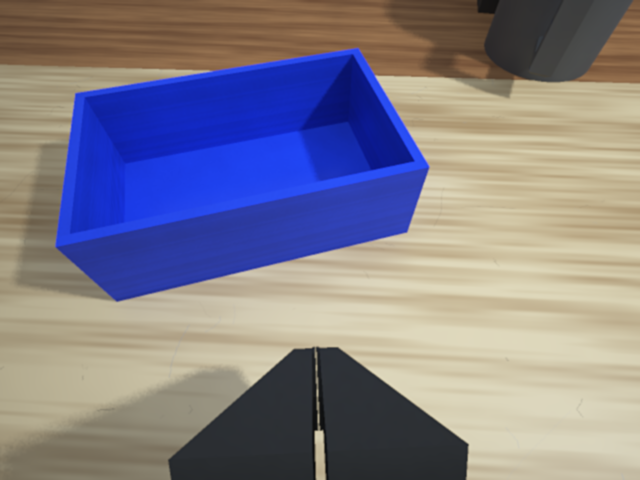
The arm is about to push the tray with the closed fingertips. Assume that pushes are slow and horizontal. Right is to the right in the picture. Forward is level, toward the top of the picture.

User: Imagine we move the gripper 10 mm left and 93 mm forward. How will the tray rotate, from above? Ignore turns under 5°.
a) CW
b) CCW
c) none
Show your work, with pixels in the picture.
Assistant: The push goes from (316, 361) to (292, 133).
In the picture, it goes mostly up.
The center of mass is at (248, 173). Projected to the push's height, it's at (240, 138).
The push's line passes right of the center of mass.
Pushing up, right of the center of mass, turns it counterclockwise.
Answer: b
